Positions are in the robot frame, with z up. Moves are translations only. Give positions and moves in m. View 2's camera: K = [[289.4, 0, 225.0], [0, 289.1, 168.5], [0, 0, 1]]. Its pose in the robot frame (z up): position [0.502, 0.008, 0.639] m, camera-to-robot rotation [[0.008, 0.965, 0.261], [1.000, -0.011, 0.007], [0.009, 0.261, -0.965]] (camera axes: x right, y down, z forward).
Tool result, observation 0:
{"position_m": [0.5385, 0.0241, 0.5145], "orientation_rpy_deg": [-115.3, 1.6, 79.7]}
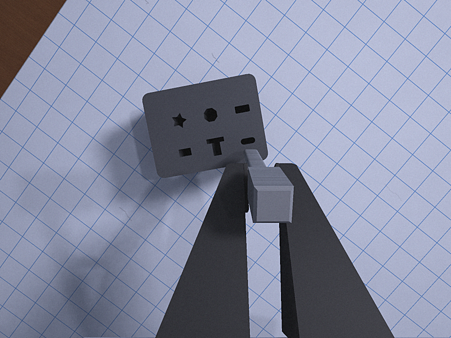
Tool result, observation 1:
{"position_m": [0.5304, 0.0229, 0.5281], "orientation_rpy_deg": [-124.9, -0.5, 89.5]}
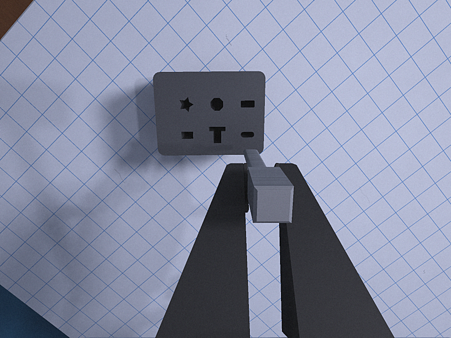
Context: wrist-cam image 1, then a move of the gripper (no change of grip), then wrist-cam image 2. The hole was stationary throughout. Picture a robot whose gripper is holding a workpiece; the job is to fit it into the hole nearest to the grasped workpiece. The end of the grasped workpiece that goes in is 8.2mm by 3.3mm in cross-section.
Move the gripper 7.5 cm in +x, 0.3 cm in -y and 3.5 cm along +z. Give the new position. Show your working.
Now at [0.5304, 0.0229, 0.5281]
Move by [0.0750, -0.0030, 0.0350]
x: 0.5304 + 0.0750 = 0.6054
y: 0.0229 - 0.0030 = 0.0199
z: 0.5281 + 0.0350 = 0.5631
Final answer: [0.6054, 0.0199, 0.5631]
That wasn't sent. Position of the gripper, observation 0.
[0.5385, 0.0241, 0.5145]
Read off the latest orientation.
[-124.9, -0.5, 89.5]
